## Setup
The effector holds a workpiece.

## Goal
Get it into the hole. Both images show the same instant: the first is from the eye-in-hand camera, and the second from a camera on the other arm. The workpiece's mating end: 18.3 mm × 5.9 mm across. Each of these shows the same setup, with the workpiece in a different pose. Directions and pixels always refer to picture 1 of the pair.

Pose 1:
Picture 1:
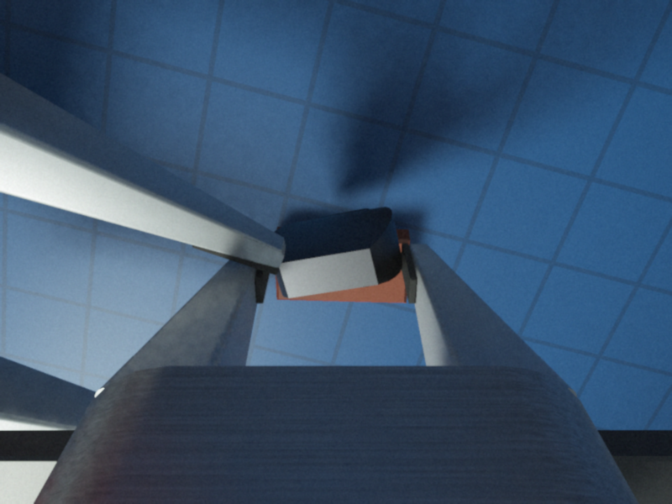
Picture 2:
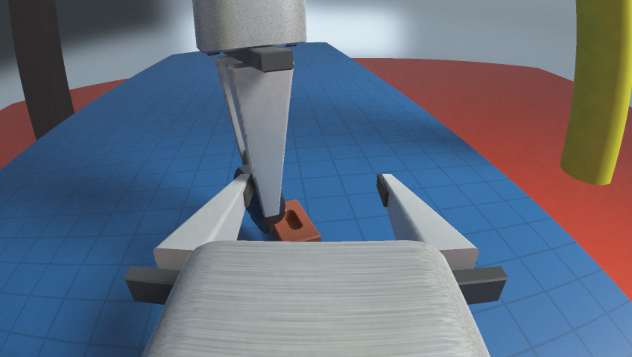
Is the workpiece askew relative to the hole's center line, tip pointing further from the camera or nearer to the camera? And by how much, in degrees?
1° nearer
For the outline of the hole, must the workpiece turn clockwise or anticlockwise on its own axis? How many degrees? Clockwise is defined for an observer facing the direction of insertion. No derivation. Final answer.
14° clockwise
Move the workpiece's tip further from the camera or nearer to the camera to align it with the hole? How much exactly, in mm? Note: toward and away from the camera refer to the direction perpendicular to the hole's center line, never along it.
16.7 mm further
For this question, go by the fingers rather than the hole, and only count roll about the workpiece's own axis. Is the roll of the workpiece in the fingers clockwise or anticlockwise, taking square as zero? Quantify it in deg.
14° anticlockwise
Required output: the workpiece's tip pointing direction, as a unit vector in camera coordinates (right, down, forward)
[0.14, -0.42, 0.90]

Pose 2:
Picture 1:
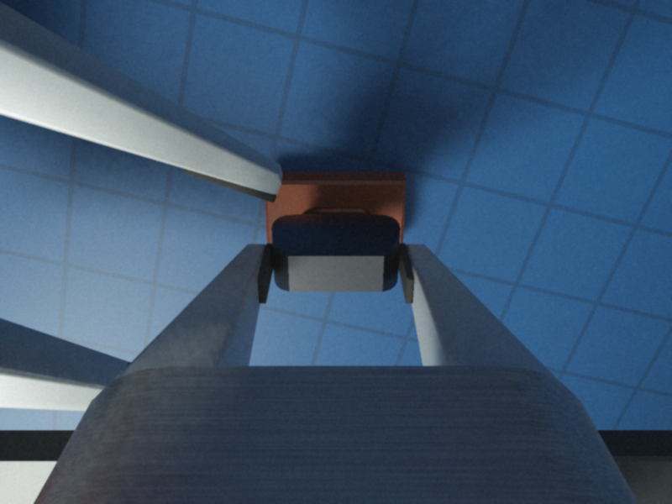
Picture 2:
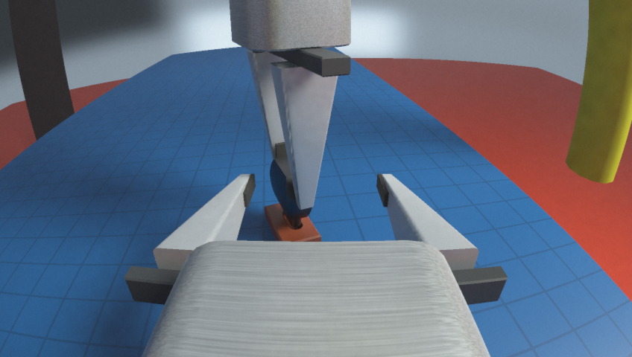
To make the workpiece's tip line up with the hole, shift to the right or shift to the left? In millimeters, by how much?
0.0 mm
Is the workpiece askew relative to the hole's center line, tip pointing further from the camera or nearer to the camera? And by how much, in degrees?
0°
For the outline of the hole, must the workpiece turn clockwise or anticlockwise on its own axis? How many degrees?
0°
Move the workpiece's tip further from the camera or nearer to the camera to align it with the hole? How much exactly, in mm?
0.0 mm
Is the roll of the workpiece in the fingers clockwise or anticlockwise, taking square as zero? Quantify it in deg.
0°
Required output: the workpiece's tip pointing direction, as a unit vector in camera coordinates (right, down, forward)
[0.00, -0.42, 0.91]

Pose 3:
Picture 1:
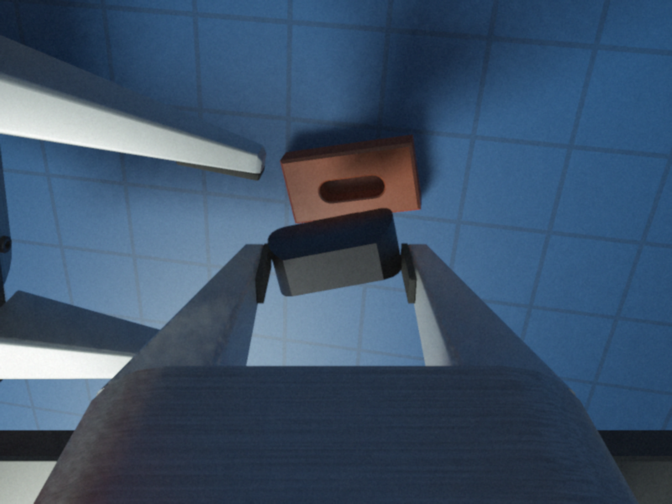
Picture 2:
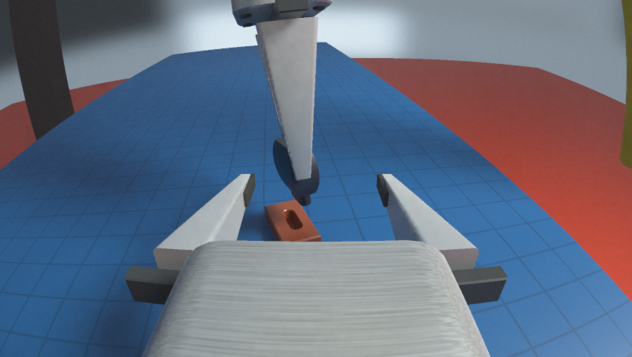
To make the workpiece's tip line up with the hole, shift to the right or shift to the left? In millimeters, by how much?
0.2 mm right
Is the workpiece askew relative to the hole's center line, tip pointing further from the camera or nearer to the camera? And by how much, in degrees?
9° further
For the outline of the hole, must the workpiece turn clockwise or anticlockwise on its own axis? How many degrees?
2° clockwise
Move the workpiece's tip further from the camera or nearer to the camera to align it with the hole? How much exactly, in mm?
5.7 mm nearer
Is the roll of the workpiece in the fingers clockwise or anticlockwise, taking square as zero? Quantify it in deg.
12° anticlockwise
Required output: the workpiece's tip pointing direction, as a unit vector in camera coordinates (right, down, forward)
[0.04, -0.36, 0.93]
